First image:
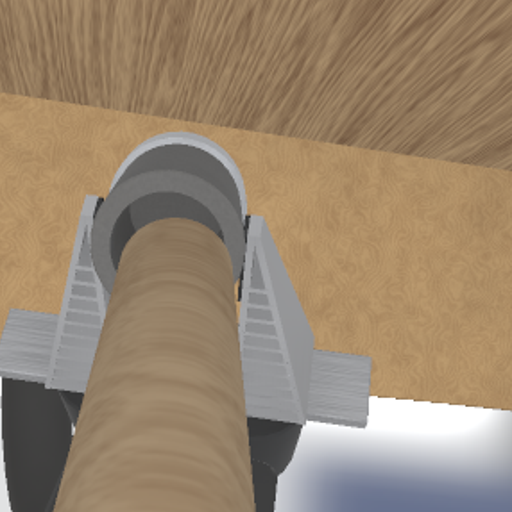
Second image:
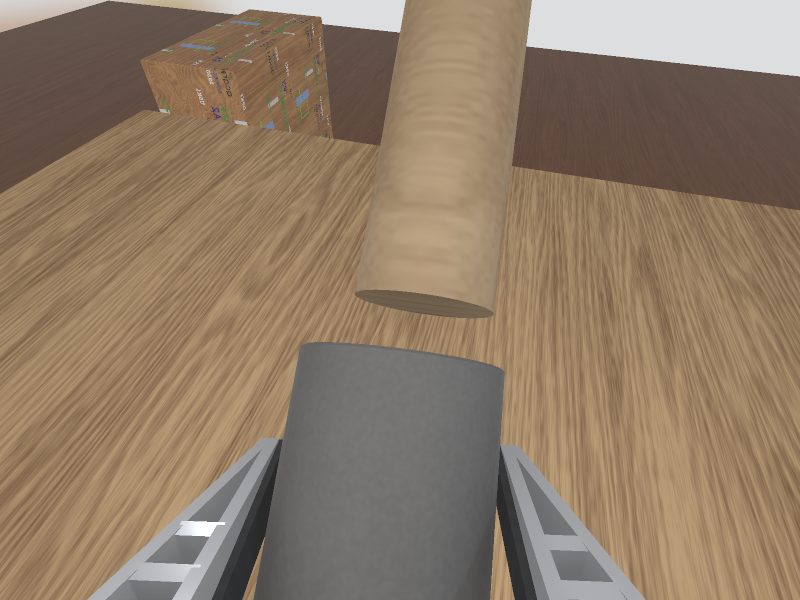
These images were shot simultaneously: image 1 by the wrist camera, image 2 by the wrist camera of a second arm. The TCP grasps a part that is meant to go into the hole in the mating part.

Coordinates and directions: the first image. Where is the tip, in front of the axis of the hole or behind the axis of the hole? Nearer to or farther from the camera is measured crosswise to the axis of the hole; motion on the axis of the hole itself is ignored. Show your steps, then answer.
The first image: tip at (175,272), hole at (167,249)
The second image: tip at (423,305), hole at (401,359)
Let g be the gap along the axis, d the offset away from the first image's camera, and s the offset to the right in the first image
s ≈ 2.6 mm
In the first image it looks 3.9 mm out along the axis: 0.28 g + 0.96 d - 0.03 s = 3.9
In the second image it looks 9.0 mm out along the axis: 1.0 g + 0.09 d + 0.02 s = 9.0
Solving: g = 8.8 mm, d = 1.6 mm
So: behind

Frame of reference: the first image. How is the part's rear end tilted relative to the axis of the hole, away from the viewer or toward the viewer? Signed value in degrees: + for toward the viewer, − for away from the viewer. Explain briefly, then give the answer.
If it were straight, the part would be seen about 18° from end-on
It's seen about 23° from end-on
Its rear end leans 23 - 18 = 5° away from the viewer, so its tip points toward the viewer
So: -5

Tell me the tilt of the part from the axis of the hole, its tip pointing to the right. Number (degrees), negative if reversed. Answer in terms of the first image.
-2

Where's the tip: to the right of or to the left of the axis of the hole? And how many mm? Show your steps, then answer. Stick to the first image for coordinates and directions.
Tip at (175,272), hole at (167,249)
Gap along the axis ≈ 8.8 mm
Pushed straight in, it lands at (178,259)
Its miss has a component of 12.8 px to the right
Scale that way ≈ 4.84 px/mm
Offset = 12.8 / 4.84 = 2.6 mm
So: 2.6 mm right

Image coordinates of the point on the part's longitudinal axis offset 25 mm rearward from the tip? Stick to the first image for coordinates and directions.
(171,330)

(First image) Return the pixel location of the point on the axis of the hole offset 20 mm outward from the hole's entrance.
(160,279)

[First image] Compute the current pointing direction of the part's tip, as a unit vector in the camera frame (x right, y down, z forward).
[0.00, -0.50, 0.87]

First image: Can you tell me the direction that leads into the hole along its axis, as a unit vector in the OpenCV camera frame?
[0.02, -0.42, 0.91]

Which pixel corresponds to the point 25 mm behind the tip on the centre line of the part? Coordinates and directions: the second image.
(444,161)

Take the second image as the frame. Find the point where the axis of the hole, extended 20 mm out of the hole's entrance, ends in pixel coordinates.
(416,243)

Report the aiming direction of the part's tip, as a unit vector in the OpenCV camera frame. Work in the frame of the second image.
[-0.15, 0.98, -0.15]

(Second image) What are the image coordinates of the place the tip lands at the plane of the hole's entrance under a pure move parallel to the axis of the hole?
(416,360)
